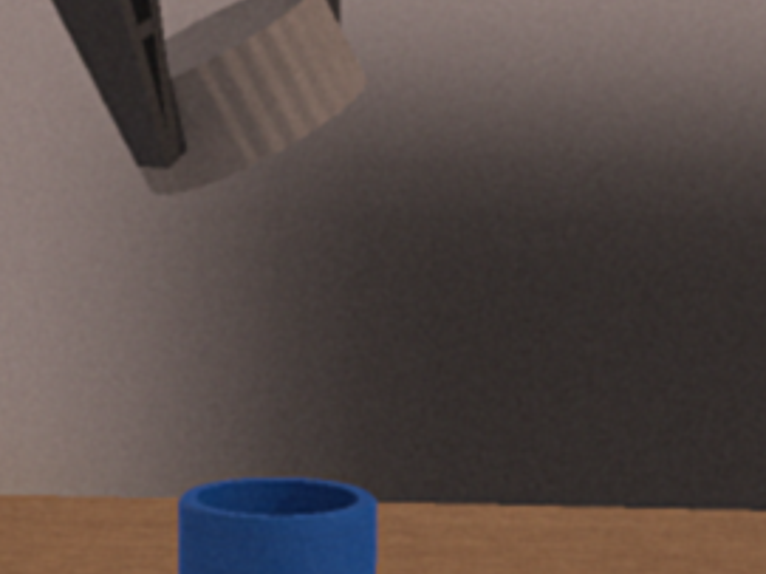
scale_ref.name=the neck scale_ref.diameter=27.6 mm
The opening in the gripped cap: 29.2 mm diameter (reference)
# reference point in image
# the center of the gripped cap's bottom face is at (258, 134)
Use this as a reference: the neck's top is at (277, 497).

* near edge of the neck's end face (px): (277, 518)
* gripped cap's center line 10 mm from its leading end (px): (224, 70)
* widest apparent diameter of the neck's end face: 190 px
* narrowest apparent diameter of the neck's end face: 41 px
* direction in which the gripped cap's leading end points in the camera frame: [0.46, 0.86, 0.20]
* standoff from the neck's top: 5.1 cm
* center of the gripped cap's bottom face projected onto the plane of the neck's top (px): (256, 505)
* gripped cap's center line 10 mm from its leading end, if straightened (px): (258, 60)

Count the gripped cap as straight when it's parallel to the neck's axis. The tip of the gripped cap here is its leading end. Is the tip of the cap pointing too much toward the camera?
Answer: No

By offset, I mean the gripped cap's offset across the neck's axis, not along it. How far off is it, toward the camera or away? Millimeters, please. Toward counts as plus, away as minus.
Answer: +5 mm

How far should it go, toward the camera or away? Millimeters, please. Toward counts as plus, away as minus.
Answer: -5 mm

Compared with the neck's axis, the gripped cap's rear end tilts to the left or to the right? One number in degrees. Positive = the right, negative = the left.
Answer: -28
